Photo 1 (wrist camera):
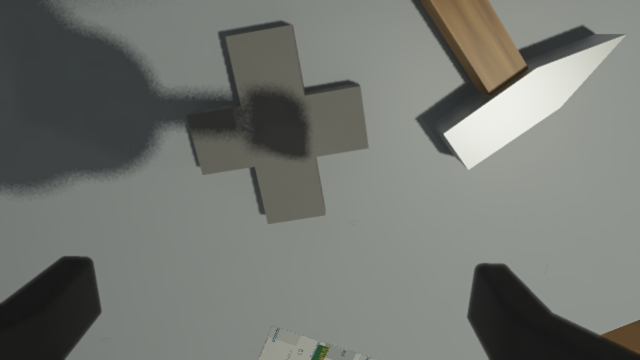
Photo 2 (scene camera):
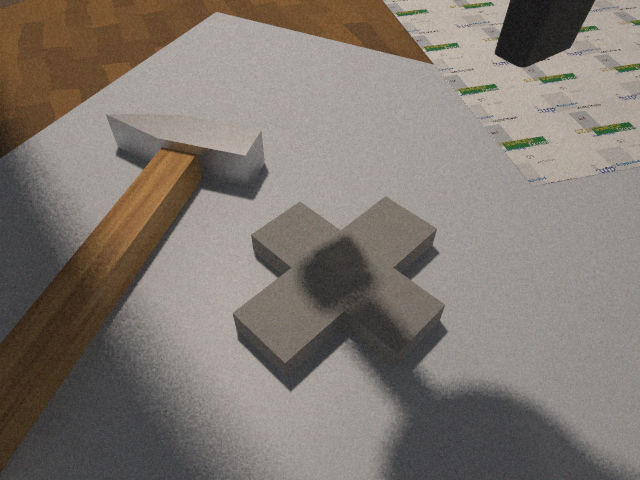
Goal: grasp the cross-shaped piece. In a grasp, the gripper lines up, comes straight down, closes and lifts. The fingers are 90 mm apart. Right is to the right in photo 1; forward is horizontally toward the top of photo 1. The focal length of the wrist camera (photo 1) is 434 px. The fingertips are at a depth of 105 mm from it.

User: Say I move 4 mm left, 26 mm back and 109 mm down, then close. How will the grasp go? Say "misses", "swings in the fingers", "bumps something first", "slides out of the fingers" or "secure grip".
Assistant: secure grip

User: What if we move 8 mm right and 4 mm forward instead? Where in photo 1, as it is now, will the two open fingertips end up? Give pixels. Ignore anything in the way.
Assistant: (129, 273) and (506, 279)

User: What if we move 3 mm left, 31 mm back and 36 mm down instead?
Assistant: (153, 305) and (416, 309)

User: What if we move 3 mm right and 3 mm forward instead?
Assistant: (108, 277) and (484, 284)

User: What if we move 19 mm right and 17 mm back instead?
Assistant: (185, 344) and (538, 349)

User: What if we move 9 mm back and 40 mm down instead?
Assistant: (159, 243) and (428, 248)
